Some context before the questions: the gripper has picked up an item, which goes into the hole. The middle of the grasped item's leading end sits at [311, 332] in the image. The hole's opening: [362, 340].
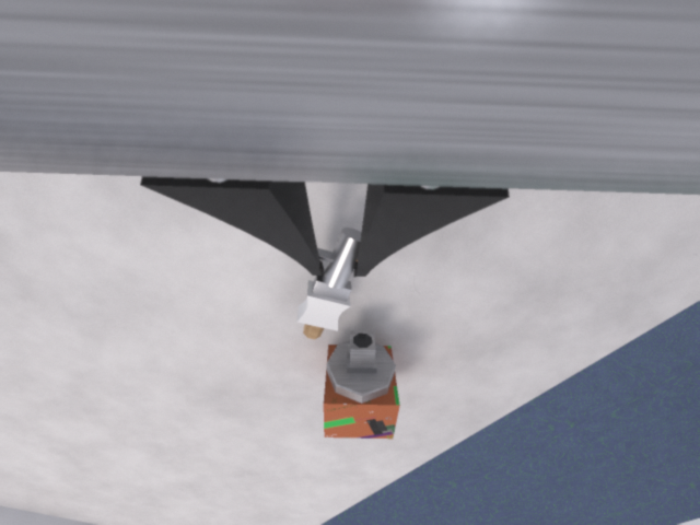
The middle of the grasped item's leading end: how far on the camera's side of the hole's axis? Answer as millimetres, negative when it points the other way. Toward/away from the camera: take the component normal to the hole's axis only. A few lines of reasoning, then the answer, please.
Leading end at [311, 332], hole at [362, 340]
Gap along the axis ≈ 4.5 mm
Pushed straight in, it lands at [312, 337]
Its miss has a component of 3.0 px farther from the camera
Scale that way ≈ 1.11 px/mm
Offset = 3.0 / 1.11 = 2.7 mm
Answer: -2.7
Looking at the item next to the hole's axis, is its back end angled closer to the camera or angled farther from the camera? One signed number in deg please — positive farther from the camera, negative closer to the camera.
-1
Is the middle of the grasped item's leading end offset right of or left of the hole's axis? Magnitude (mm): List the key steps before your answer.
Leading end at [311, 332], hole at [362, 340]
Gap along the axis ≈ 4.5 mm
Pushed straight in, it lands at [312, 337]
Its miss has a component of 50.7 px left
Scale that way ≈ 1.47 px/mm
Offset = 50.7 / 1.47 = 34.5 mm
Answer: 34.5 mm left
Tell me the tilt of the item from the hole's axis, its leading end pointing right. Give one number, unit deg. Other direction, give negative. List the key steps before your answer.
Leading end at [311, 332]
50 mm back along its center line: [336, 275]
If it were straight, that would be at [308, 270]
The difference has a component of 28.2 px right
At about 1.72 px/mm, that's 28.2 / 1.72 = 16.4 mm
Its back end leans asin(16.4 / 50) = 19° that way, so its leading end points left
Answer: -19
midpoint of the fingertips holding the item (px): [339, 273]
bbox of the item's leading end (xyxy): [303, 325, 319, 339]
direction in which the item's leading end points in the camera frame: [-0.36, 0.79, 0.50]
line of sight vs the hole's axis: 43 deg
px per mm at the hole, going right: 1.5
